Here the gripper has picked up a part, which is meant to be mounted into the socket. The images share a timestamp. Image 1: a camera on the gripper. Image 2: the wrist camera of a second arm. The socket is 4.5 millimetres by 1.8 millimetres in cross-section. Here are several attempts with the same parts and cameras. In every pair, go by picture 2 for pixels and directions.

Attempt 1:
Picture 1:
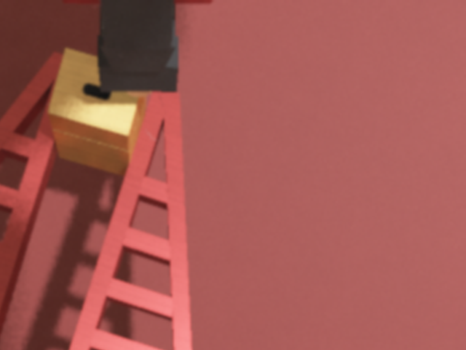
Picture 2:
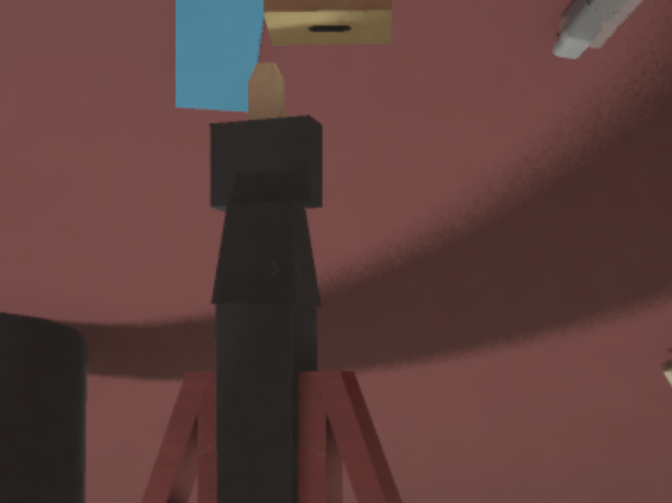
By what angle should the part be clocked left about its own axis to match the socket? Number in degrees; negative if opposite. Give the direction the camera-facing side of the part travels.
-16

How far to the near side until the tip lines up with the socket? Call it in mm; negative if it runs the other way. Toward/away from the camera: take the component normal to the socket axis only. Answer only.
0.7

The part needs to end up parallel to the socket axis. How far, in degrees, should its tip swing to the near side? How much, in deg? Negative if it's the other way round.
0

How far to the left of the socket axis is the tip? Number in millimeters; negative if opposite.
7.3

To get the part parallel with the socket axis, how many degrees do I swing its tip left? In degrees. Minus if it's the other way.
0

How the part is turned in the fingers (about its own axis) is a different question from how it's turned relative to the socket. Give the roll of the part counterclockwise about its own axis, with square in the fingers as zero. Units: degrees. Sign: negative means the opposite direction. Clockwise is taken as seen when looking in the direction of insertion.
0
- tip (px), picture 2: (266, 63)
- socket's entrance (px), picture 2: (329, 28)

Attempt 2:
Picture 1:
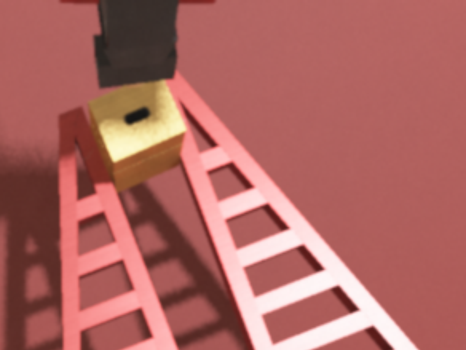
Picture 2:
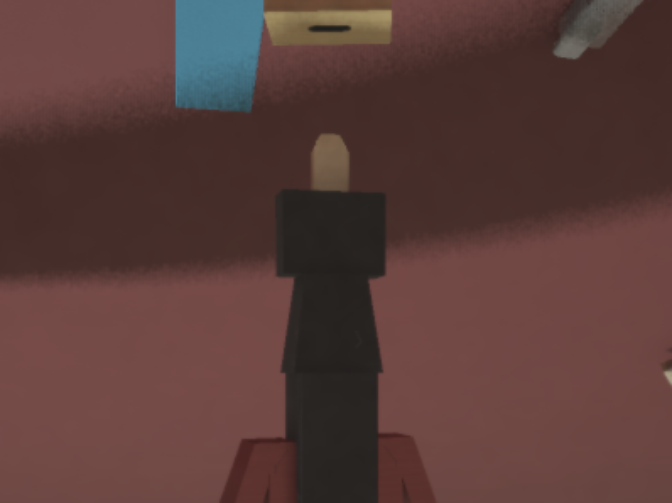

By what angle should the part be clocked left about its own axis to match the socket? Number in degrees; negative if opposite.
16

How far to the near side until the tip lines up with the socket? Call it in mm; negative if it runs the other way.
1.6

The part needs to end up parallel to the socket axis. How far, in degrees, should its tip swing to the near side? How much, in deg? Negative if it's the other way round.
0

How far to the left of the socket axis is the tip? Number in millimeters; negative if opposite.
0.0

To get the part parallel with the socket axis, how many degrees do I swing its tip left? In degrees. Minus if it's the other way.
0
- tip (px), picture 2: (330, 135)
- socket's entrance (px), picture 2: (329, 28)

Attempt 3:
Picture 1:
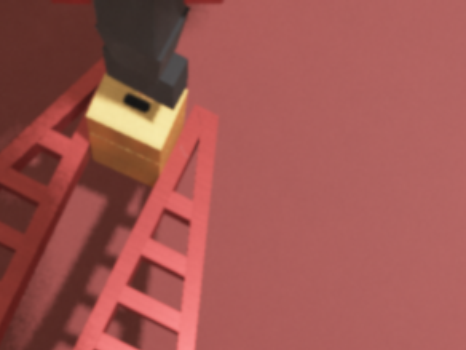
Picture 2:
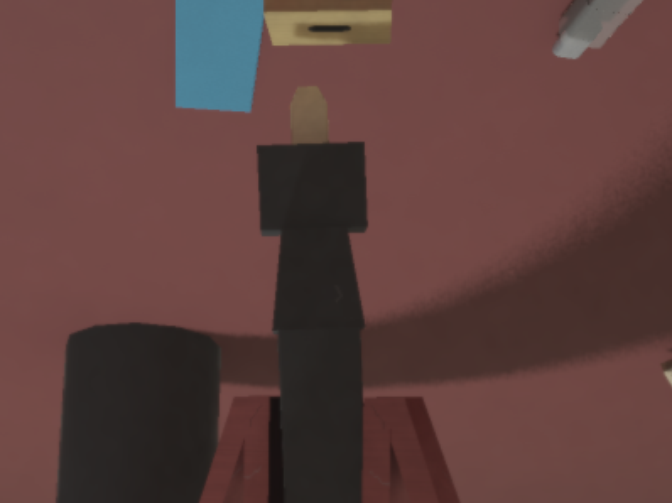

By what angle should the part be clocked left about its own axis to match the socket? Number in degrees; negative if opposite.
4

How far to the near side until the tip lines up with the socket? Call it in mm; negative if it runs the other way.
-0.6

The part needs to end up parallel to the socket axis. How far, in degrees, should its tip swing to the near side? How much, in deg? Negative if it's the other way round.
0

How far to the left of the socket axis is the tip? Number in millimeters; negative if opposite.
2.5

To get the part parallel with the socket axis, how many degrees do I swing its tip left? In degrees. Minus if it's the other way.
-2

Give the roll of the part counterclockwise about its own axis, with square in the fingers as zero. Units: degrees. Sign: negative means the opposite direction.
-29
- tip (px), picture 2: (307, 87)
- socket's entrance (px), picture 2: (329, 28)

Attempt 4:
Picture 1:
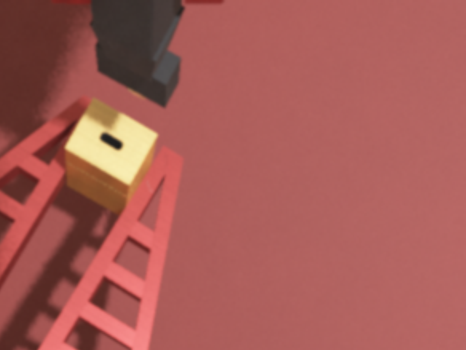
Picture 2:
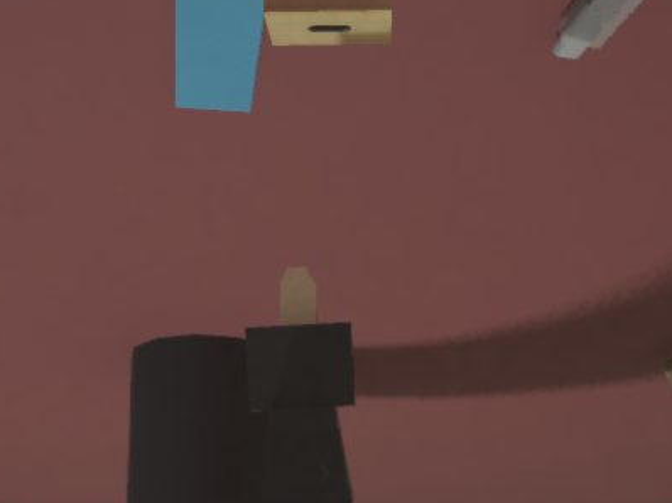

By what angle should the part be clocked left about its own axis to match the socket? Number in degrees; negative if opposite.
-1

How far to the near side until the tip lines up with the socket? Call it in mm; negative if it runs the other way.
0.6

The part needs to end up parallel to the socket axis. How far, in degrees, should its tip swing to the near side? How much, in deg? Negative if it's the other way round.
2

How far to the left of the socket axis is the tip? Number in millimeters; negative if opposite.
3.9

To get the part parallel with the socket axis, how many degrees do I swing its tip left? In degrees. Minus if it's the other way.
-3
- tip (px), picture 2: (296, 267)
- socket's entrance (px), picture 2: (329, 28)

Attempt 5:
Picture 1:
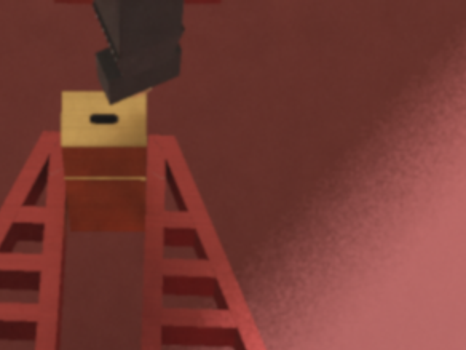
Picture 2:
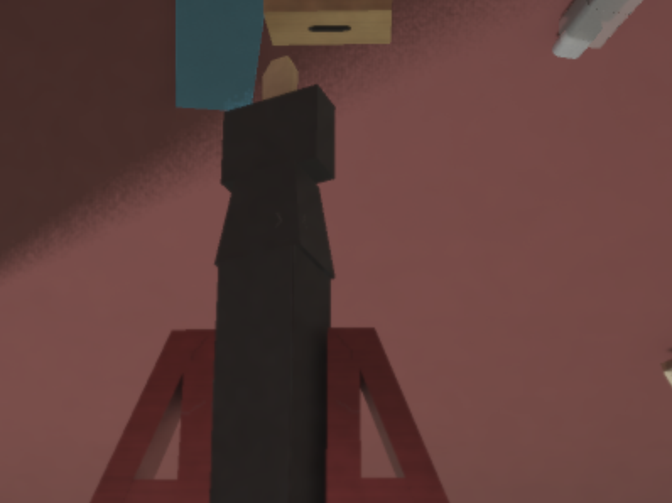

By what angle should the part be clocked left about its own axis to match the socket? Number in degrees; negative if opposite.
-23

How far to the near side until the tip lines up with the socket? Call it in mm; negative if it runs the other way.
3.3

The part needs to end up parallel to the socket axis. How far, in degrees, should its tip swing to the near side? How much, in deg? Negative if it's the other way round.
22

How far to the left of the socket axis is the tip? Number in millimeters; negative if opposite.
5.7

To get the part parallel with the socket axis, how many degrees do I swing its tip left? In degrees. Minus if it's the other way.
1

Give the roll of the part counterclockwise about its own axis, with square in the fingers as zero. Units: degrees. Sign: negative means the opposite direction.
23
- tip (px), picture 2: (280, 60)
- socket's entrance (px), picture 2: (329, 28)

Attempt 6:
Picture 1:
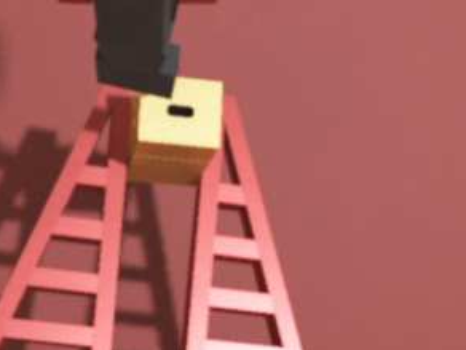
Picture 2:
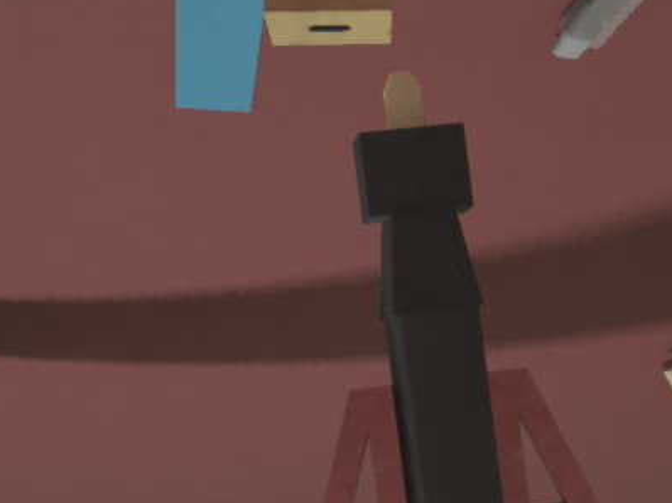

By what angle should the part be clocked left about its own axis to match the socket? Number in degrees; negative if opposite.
10

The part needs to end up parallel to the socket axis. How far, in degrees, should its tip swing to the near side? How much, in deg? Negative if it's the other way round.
0

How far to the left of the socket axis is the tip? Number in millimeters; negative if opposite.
-8.0

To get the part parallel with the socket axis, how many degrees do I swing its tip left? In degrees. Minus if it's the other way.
-7

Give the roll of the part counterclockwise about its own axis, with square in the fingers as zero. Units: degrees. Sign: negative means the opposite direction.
-13
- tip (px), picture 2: (399, 72)
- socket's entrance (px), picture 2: (329, 28)
